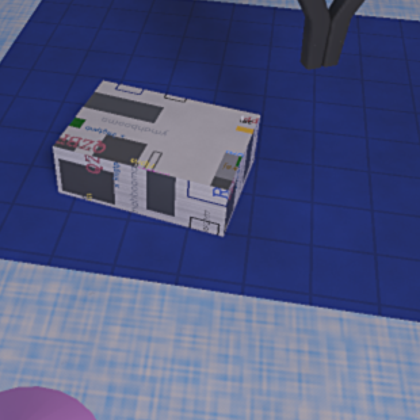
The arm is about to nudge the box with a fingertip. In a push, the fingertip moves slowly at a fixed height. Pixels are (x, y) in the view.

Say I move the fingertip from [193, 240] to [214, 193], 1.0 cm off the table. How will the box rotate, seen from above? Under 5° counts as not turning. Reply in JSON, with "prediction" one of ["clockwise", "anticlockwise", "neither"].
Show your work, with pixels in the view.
In the view, it goes mostly up.
The center of mass is at [159, 153]. Projected to the push's height, it's at [159, 164].
The push's line passes right of the center of mass.
Pushing up, right of the center of mass, turns it counterclockwise.
Answer: {"prediction": "anticlockwise"}
